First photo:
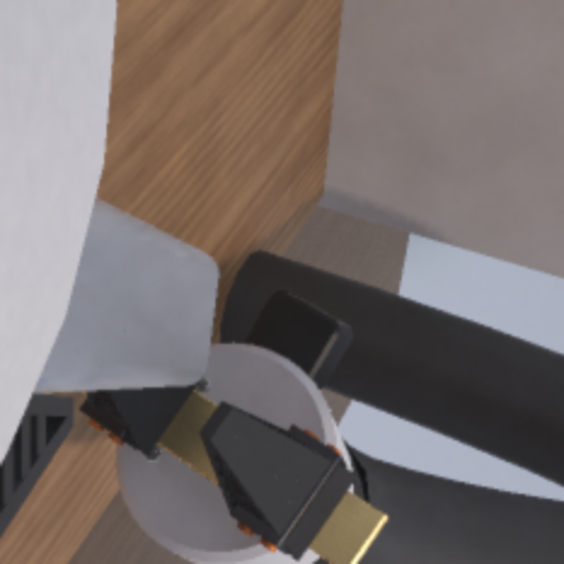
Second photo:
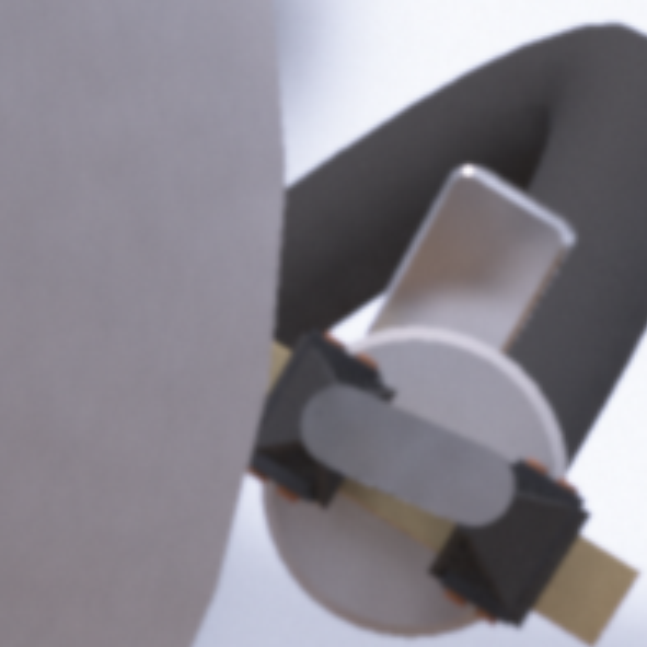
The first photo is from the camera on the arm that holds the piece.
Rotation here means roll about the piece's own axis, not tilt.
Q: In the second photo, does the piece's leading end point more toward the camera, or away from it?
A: Toward
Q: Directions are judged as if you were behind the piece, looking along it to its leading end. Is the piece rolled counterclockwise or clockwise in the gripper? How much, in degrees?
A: Clockwise, 8°
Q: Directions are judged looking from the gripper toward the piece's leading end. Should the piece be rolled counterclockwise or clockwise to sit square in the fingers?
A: Counterclockwise
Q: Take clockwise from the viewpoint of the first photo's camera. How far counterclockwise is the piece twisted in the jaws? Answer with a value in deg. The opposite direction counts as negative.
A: -8
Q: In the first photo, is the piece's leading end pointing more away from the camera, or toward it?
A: Away
